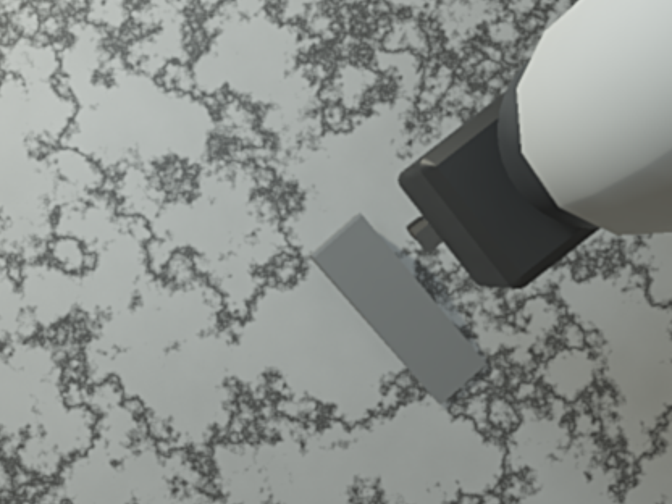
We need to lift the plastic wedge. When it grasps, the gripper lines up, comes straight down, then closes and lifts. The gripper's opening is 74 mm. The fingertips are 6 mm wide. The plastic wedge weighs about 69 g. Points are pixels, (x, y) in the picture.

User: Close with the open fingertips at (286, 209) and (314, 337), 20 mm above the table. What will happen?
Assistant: The fingers miss it, and close on air.
